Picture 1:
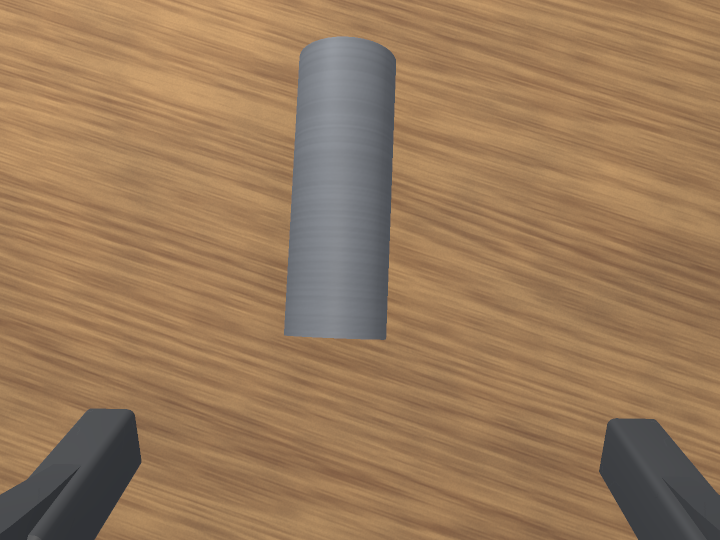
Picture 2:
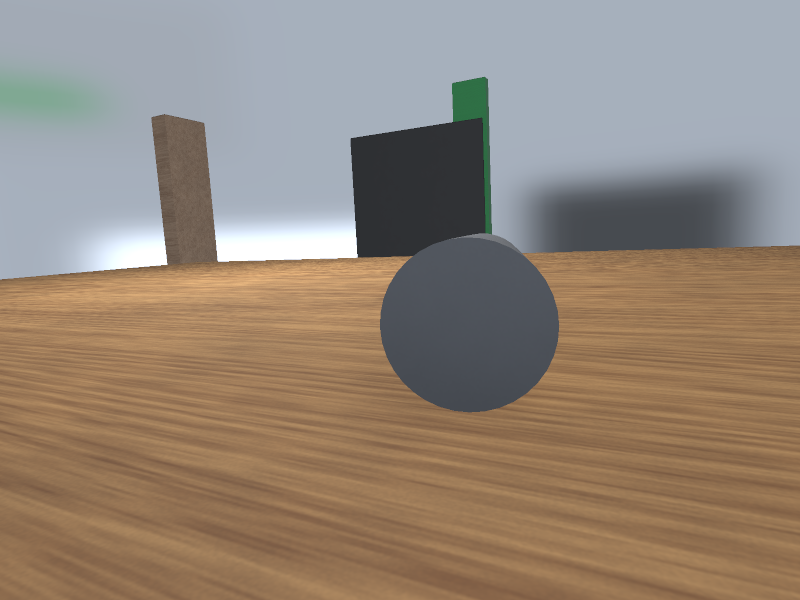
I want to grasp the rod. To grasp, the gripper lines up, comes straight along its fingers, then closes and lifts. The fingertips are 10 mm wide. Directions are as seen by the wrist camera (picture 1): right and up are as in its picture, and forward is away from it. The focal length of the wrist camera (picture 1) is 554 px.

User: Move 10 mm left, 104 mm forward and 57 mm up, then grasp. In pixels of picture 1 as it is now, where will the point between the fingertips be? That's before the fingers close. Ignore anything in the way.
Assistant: [339, 205]

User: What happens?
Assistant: It slips out of the fingers as they lift.

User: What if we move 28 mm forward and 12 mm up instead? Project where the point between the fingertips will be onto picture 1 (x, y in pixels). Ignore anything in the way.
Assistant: [366, 354]

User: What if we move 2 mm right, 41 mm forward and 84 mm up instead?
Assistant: [373, 74]

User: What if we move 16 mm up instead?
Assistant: [368, 356]

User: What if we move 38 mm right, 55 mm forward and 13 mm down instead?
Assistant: [496, 427]
